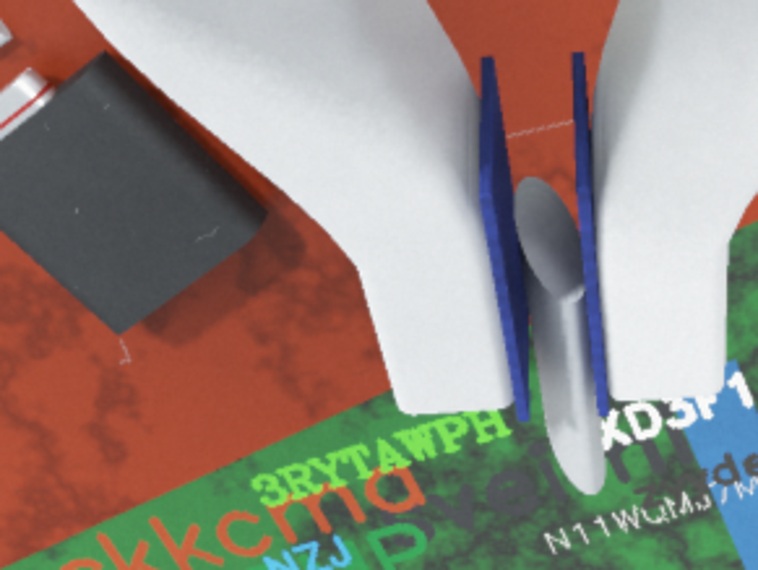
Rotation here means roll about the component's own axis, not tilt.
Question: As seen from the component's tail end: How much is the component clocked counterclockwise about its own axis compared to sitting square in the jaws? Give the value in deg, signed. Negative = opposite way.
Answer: 15.3
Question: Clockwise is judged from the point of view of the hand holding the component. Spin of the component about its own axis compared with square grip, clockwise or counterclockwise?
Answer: Counterclockwise
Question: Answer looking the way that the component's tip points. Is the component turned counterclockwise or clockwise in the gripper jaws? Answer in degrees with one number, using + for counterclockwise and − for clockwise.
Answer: 15.3
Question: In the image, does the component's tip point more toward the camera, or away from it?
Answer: Away
